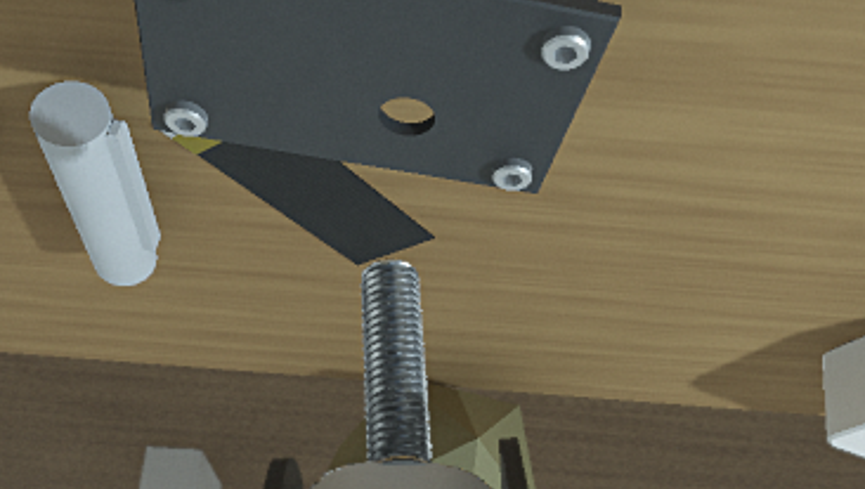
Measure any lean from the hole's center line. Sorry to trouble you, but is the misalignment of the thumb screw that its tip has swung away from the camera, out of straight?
Yes
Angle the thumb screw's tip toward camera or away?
toward
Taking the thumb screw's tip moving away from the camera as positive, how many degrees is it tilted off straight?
8.6°
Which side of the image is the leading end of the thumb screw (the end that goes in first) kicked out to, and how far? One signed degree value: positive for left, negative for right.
7.0°
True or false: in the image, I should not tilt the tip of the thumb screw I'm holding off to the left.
True
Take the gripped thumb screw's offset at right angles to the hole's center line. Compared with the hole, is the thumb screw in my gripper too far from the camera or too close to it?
It's too close to the camera.
